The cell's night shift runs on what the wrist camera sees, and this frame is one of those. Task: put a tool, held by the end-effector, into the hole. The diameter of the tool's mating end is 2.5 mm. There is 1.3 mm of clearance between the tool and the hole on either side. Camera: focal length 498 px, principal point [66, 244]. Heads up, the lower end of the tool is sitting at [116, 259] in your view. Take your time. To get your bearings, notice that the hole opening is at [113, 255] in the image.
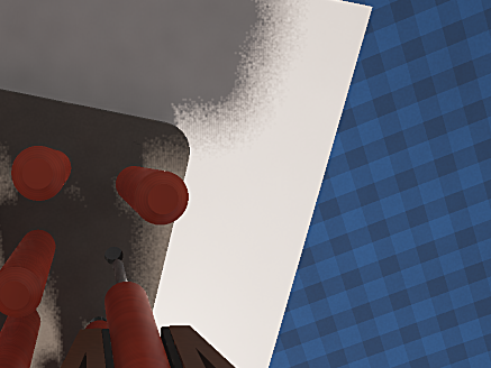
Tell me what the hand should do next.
Swing the tool's tail end 9° toward the top of the picture, pivoting on its tip. Shift the tool 1 mm toward the bottom of the picture. Then guide it straight in.
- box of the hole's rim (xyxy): [104, 246, 123, 264]
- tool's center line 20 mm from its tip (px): [124, 292]
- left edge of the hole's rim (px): [104, 255]
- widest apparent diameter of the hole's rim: 18 px
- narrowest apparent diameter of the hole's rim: 18 px

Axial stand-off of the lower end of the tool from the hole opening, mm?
Unclear from nearly end-on: probably 5 to 19 mm. A look from the side would help.
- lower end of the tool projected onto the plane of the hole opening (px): [113, 251]
